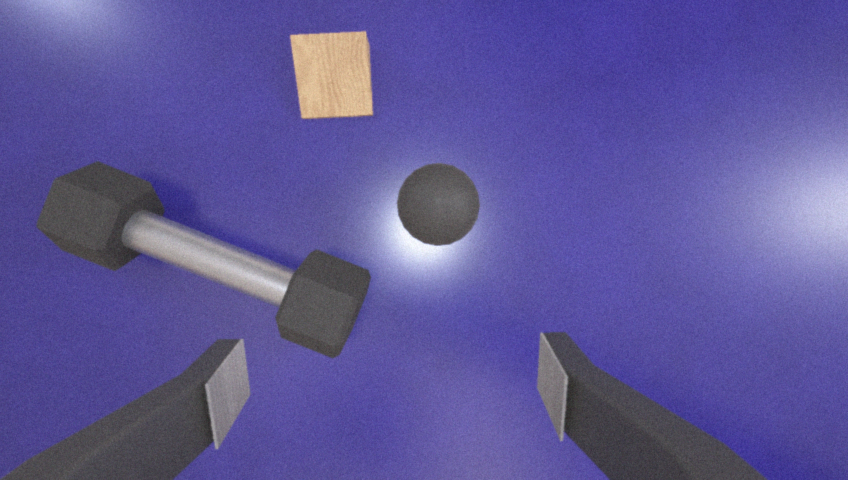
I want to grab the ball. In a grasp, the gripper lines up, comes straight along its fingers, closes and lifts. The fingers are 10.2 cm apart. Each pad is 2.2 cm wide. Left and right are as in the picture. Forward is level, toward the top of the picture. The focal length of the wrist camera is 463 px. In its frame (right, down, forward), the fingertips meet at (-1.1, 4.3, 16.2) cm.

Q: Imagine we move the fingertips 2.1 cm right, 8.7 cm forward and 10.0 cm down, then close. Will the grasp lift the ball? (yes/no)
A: no
